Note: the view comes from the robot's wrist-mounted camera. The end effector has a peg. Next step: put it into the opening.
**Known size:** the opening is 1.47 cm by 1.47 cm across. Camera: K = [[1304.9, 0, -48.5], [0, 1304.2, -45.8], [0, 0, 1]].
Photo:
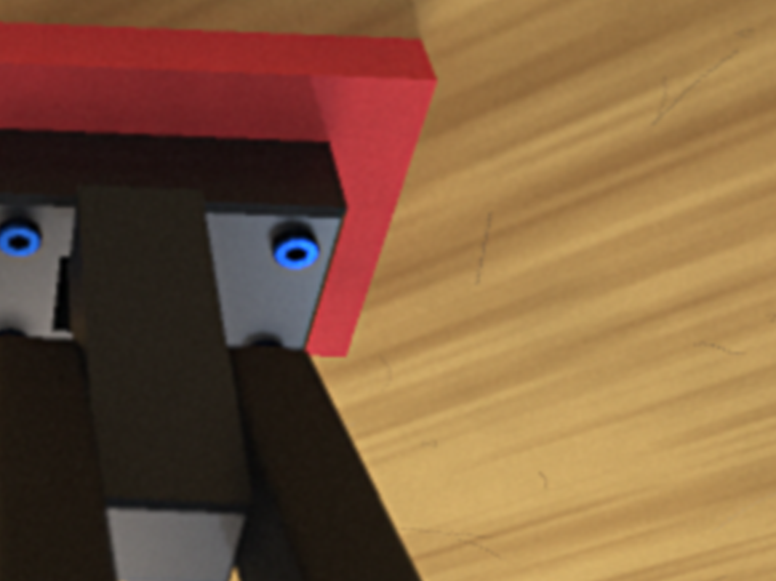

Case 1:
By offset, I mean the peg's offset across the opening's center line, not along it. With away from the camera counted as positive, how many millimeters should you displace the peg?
16.5 mm

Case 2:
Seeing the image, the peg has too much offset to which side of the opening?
The right

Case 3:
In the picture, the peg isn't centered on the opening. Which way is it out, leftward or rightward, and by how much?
Rightward, 2.9 mm

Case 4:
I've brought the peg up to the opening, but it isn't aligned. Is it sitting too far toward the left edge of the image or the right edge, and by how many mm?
The right edge, 2.9 mm
